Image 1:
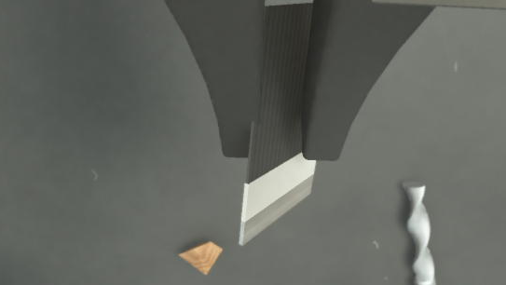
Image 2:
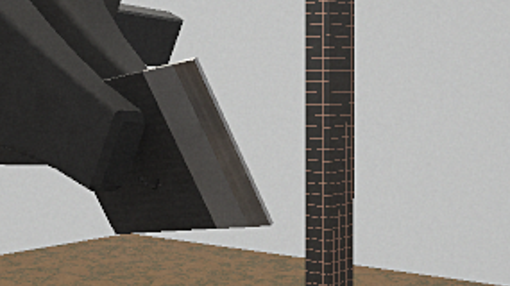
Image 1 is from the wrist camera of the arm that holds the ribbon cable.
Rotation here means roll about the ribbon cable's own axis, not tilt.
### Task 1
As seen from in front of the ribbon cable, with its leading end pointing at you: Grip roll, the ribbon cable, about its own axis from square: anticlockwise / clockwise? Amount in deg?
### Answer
29 degrees anticlockwise

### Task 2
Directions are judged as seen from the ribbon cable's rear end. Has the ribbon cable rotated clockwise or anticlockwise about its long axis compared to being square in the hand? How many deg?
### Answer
29 degrees clockwise

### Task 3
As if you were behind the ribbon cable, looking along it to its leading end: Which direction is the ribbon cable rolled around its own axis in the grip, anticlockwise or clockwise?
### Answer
Clockwise

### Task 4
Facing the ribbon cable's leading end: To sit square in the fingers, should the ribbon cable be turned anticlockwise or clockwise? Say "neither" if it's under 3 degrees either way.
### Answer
Clockwise

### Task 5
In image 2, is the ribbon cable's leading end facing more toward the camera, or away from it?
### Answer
Toward
